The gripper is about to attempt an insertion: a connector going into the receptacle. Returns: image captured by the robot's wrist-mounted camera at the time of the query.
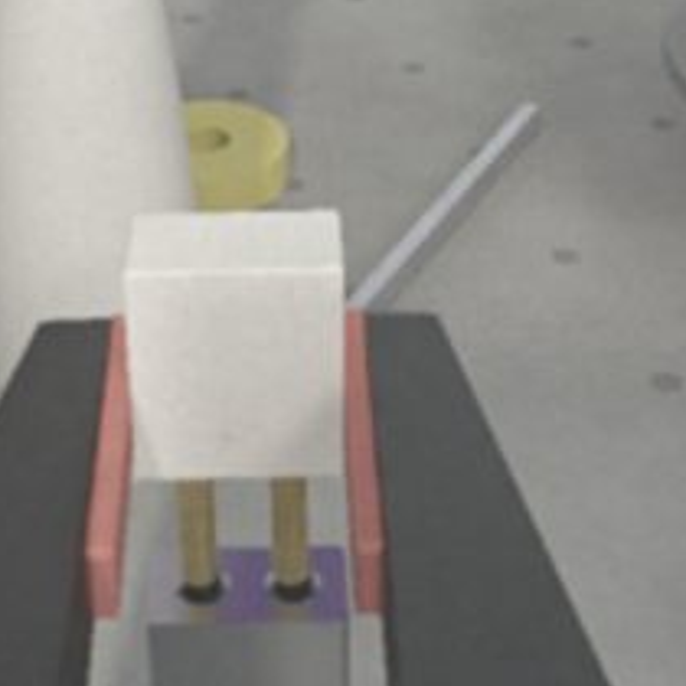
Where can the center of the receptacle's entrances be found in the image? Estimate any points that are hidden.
(247, 584)

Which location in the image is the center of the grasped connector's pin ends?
(245, 573)

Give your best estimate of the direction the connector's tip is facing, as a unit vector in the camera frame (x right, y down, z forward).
[0.02, 0.89, 0.46]

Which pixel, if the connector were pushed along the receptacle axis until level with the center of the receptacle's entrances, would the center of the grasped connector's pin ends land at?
(245, 584)

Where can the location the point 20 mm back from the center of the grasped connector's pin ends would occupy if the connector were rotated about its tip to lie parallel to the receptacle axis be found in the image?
(239, 388)

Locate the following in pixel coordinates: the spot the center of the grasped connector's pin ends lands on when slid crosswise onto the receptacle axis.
(247, 572)

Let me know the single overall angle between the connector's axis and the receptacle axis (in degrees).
0
